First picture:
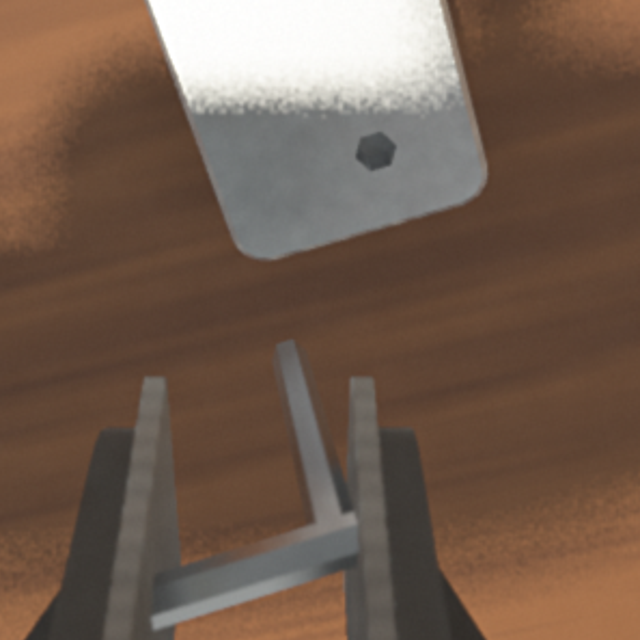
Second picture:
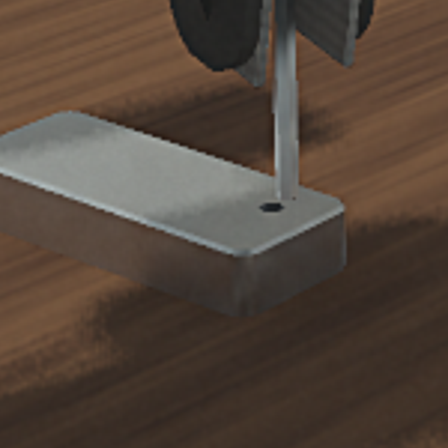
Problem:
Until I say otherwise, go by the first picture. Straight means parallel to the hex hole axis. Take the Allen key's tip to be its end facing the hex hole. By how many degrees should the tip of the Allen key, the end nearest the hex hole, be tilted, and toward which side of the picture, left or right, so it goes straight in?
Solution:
5° to the right

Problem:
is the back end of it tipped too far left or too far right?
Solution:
right

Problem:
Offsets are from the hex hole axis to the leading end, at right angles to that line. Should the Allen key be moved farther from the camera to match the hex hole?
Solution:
No

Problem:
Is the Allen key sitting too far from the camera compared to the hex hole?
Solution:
Yes

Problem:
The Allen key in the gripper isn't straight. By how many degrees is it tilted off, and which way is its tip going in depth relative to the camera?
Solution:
10°, tip away from the camera

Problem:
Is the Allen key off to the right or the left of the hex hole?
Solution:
It's off to the left.

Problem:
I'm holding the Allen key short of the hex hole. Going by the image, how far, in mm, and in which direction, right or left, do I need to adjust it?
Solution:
11 mm, right

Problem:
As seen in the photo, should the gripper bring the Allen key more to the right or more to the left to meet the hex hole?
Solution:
It should bring it more to the right.
